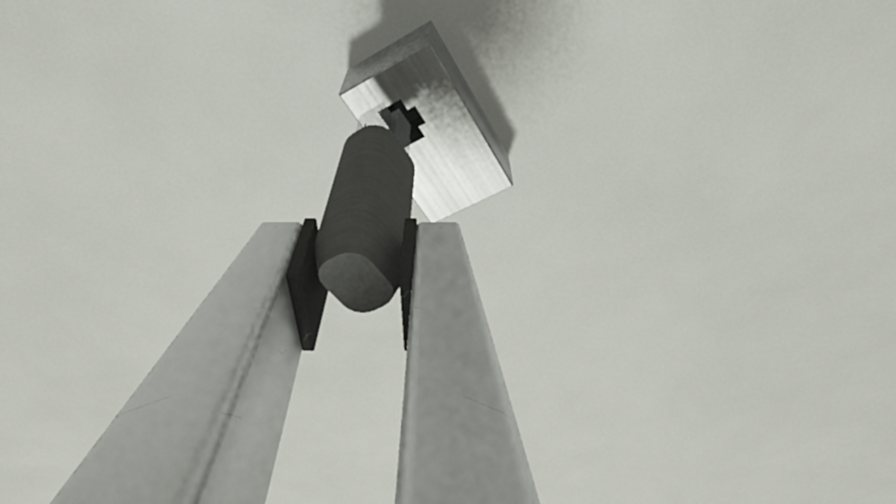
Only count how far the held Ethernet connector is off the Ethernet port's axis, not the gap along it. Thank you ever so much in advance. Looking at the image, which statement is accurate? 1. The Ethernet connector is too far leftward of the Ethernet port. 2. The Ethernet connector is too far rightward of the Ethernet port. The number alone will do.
1
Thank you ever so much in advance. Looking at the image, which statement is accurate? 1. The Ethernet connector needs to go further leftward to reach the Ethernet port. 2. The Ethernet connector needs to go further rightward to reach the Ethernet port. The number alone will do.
2
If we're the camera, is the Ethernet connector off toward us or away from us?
toward us
